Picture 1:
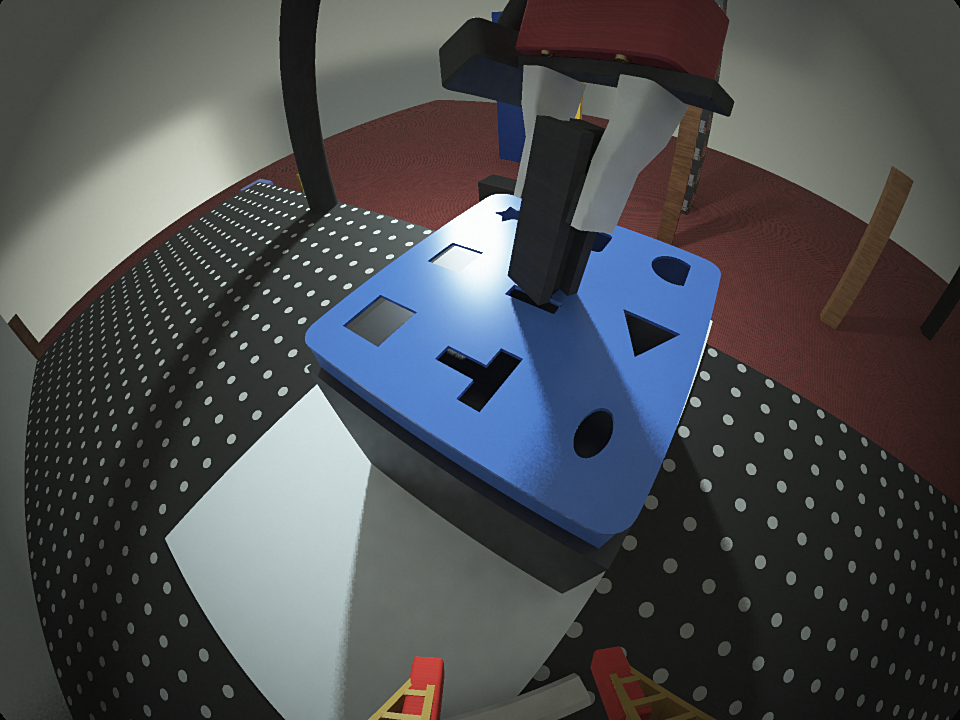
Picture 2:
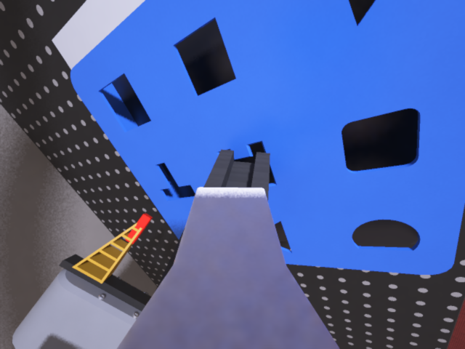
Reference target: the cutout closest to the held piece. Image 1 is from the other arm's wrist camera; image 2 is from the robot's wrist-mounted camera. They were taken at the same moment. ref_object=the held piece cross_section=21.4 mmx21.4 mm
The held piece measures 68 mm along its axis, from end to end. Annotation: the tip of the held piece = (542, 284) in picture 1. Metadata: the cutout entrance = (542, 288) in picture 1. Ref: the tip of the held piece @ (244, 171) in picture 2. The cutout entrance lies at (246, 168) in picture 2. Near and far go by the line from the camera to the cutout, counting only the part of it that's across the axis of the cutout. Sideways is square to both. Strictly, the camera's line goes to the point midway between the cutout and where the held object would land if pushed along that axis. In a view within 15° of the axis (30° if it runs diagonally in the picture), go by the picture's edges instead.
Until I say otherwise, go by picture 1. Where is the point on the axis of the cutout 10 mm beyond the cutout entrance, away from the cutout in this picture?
(543, 269)

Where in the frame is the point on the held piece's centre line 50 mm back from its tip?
(570, 172)

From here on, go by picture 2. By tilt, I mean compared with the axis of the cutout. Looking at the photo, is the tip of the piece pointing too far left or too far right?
It's pointing too far left.

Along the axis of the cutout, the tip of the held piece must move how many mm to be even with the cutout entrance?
2.5 mm

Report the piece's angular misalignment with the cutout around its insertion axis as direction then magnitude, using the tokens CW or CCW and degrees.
CW 22.8

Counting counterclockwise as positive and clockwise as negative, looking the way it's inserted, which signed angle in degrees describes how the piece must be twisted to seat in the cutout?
22.8°

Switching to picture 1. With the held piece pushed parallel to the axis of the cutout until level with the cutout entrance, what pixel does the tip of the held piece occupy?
(542, 288)

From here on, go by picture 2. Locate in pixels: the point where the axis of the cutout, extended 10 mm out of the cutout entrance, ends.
(240, 180)

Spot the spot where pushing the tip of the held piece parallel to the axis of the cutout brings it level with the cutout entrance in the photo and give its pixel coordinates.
(246, 168)

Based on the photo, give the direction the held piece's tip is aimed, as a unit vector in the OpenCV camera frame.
[0.18, -0.59, 0.78]
